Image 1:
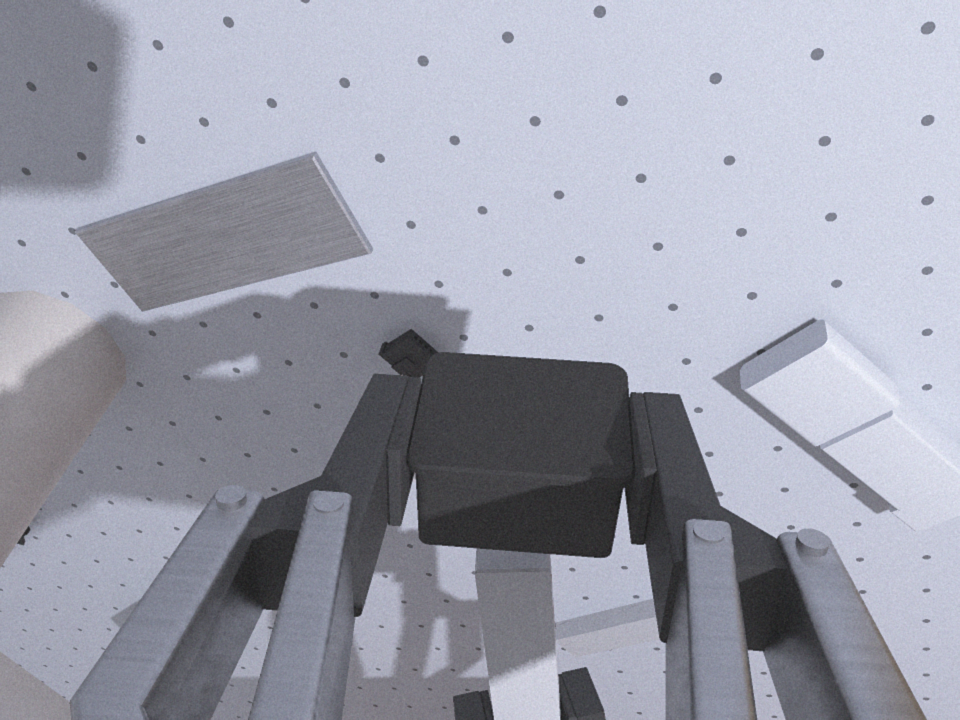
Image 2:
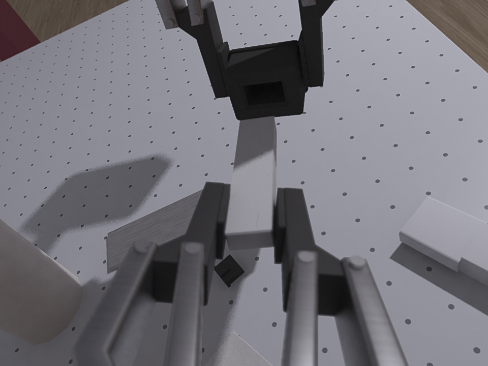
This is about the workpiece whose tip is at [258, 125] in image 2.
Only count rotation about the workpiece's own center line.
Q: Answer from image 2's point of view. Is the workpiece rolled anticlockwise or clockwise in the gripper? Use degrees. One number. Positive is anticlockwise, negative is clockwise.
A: 14

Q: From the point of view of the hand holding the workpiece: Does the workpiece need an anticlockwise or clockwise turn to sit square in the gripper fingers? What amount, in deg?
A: 14 degrees clockwise

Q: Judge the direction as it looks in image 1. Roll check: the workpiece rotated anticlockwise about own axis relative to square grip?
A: No
